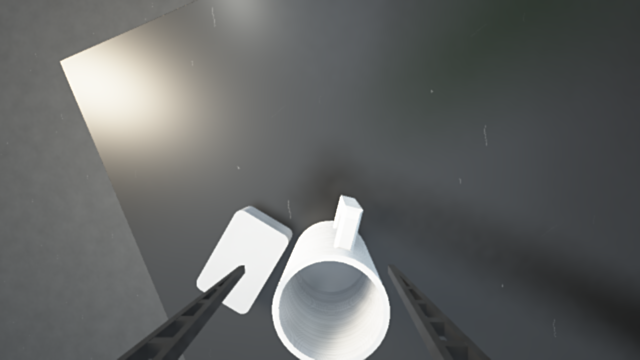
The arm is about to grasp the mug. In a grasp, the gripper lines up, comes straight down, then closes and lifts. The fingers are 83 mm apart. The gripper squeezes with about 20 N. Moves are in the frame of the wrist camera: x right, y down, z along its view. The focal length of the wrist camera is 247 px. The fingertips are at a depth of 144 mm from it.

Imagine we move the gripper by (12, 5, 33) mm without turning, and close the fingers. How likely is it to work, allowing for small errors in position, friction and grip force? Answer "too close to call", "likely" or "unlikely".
too close to call

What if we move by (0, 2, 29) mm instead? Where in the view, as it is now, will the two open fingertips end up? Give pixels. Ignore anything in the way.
(257, 256) and (376, 255)

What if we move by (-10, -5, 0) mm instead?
(228, 259) and (370, 259)

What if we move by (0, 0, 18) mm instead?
(253, 259) and (380, 258)

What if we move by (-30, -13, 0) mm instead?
(194, 247) and (336, 246)

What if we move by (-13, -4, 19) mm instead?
(234, 252) and (360, 251)

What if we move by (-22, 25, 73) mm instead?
(244, 268) and (338, 267)

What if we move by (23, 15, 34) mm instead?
(291, 272) and (407, 272)
